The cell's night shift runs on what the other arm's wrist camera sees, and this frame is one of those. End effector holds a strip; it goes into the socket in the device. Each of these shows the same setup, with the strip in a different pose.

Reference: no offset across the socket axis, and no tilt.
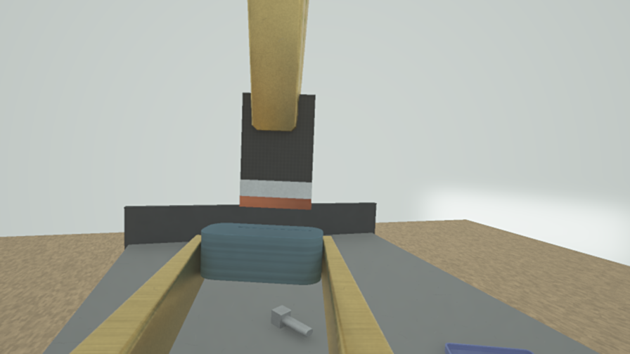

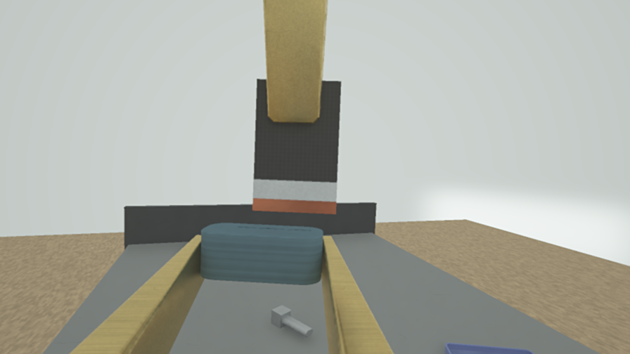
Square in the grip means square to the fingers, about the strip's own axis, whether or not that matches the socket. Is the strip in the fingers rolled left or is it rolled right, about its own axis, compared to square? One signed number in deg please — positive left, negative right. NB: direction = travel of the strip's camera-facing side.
0
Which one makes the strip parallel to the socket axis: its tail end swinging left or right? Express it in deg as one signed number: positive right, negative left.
0
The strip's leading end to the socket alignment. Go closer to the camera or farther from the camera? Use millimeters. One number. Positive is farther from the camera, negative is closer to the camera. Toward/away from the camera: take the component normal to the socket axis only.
17.0
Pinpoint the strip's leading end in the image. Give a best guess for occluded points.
(294, 212)
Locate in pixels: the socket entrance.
(274, 228)
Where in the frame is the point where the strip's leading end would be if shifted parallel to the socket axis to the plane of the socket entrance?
(292, 240)

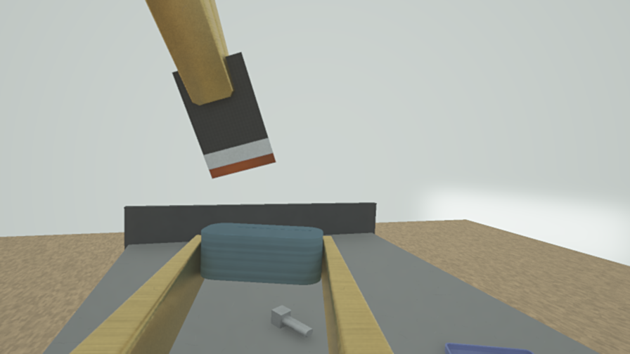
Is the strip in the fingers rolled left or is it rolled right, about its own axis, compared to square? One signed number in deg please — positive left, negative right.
0
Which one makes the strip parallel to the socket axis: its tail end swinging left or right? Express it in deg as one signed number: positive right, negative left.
19
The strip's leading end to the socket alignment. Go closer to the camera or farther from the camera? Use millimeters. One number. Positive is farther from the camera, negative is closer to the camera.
-11.1
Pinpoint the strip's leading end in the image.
(243, 170)
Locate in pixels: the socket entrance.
(274, 228)
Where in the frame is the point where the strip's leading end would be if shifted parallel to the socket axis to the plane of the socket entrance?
(242, 222)

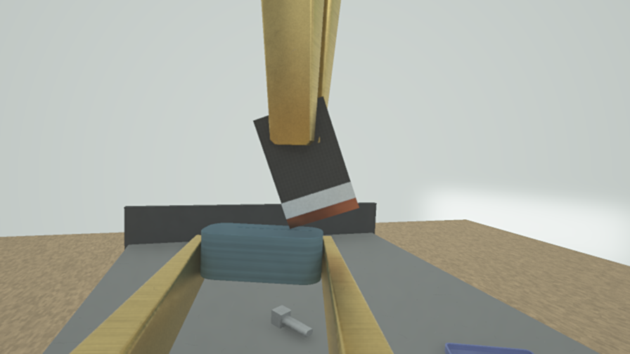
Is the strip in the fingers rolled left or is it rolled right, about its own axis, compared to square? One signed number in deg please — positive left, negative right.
-17
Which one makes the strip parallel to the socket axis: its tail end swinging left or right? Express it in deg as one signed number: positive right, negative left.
21
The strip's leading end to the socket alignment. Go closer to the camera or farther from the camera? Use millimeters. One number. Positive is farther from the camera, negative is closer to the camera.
2.2
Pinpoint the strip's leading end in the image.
(324, 218)
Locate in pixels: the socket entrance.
(274, 228)
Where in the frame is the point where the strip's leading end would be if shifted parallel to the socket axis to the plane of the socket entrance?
(323, 231)

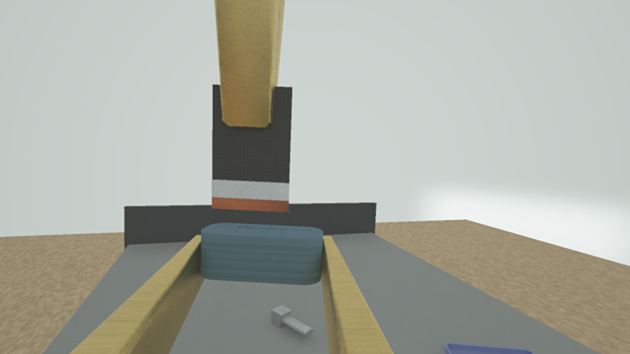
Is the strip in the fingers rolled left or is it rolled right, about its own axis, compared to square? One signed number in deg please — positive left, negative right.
0
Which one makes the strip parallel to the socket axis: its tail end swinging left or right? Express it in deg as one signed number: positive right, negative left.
0
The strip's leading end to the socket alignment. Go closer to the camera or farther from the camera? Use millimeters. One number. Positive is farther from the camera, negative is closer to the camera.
7.1
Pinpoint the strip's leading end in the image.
(249, 210)
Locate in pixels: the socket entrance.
(274, 228)
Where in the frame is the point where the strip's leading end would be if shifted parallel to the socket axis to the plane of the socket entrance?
(249, 232)

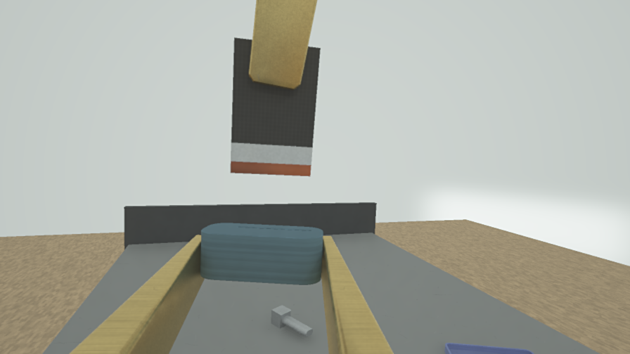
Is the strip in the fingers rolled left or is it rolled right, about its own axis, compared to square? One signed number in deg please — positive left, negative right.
0
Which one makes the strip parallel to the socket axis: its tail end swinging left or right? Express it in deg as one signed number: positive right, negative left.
-1
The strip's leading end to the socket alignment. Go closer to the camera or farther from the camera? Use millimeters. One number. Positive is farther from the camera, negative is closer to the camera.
10.0
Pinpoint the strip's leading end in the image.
(271, 174)
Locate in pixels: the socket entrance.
(274, 228)
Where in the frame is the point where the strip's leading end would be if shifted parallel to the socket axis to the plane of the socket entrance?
(269, 235)

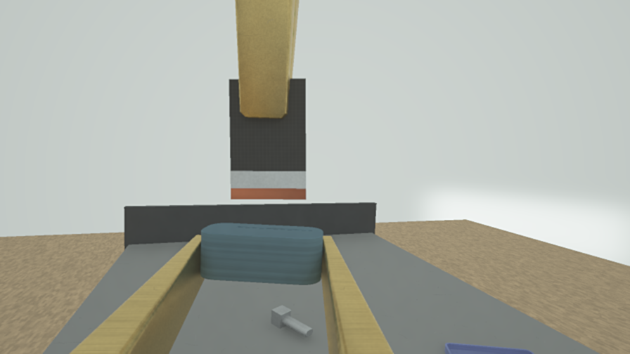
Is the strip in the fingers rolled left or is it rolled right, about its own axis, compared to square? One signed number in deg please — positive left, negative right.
0
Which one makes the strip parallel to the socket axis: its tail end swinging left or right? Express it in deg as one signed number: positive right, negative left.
2
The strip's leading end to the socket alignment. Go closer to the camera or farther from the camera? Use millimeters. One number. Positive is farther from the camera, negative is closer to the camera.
5.1
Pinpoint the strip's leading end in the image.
(268, 199)
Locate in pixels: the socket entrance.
(274, 228)
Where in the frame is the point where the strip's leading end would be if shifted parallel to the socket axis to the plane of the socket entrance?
(267, 231)

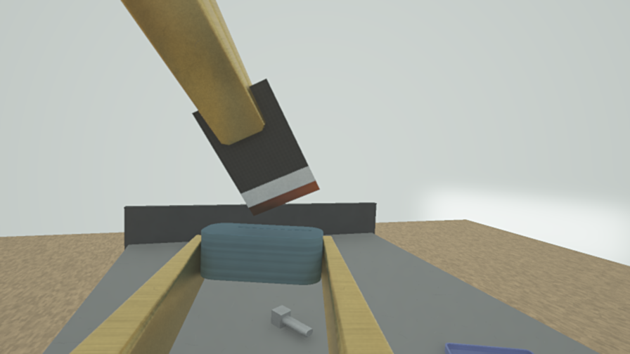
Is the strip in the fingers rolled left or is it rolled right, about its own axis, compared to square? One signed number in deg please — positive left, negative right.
0
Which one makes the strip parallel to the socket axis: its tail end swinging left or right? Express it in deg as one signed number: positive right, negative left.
28
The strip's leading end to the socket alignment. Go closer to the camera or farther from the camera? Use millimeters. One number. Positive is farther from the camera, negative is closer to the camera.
2.2
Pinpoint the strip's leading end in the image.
(286, 202)
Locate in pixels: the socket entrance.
(274, 228)
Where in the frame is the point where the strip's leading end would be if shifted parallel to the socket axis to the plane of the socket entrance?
(285, 230)
